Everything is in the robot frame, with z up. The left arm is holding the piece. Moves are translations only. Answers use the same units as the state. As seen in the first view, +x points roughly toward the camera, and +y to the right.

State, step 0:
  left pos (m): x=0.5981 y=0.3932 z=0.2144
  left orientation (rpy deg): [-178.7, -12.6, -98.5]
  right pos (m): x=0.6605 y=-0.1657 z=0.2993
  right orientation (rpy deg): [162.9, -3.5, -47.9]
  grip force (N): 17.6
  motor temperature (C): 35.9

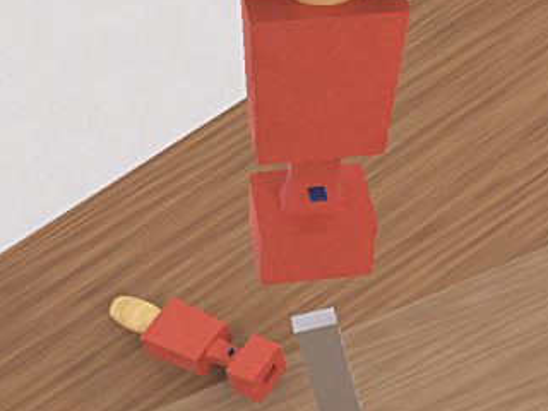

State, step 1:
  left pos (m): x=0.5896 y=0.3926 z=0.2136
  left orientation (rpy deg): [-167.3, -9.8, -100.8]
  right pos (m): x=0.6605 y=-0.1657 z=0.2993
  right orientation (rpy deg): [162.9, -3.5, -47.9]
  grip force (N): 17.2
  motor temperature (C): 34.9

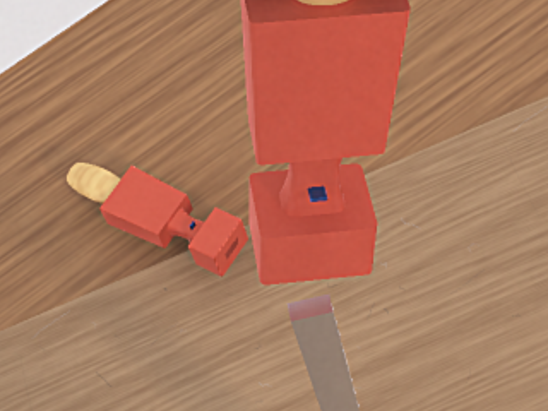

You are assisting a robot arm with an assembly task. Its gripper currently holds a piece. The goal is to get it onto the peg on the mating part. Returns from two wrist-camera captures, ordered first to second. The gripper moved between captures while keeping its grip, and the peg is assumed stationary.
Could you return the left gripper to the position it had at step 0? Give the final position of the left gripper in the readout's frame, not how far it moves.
x=0.5981 y=0.3932 z=0.2144
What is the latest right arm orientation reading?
[162.9, -3.5, -47.9]
